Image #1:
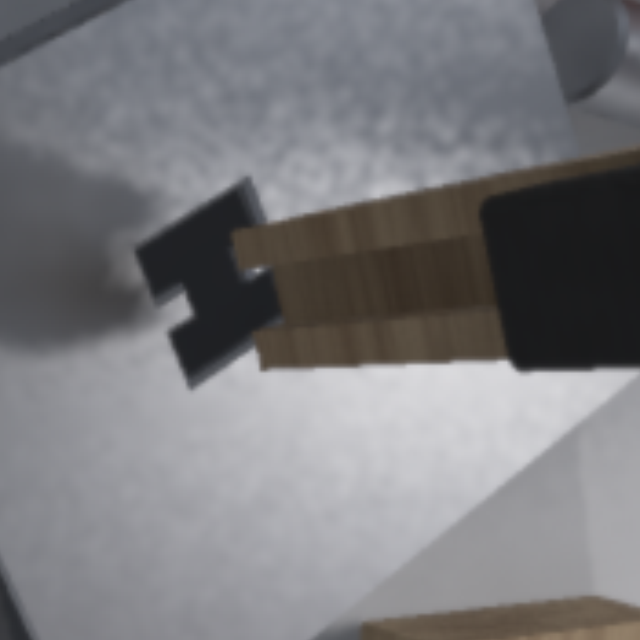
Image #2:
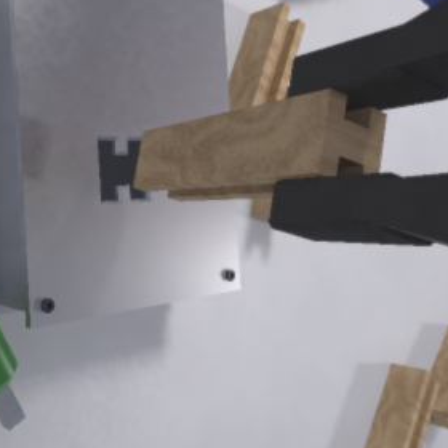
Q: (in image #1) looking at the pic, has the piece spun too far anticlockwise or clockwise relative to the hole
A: clockwise
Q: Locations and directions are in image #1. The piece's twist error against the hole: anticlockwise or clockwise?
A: The twist error is clockwise.
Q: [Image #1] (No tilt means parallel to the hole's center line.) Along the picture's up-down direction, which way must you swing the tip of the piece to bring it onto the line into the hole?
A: Upward
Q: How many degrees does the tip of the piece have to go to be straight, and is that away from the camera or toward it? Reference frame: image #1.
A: 4°, toward the camera
